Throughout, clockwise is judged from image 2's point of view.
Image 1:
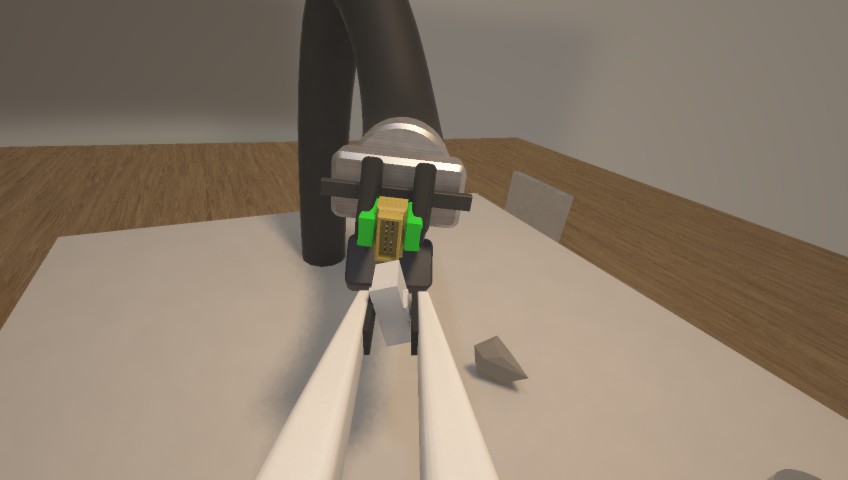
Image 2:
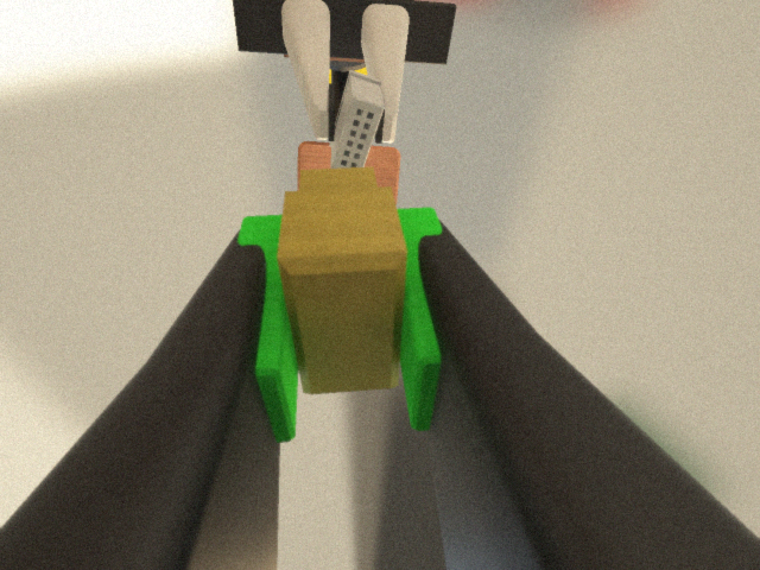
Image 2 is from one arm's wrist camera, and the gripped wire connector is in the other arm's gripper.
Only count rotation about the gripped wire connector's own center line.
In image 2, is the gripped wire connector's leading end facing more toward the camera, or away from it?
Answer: Toward

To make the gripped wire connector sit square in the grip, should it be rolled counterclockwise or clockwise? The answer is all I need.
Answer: Counterclockwise

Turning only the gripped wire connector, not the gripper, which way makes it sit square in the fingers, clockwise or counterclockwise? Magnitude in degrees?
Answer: Counterclockwise, 14 deg
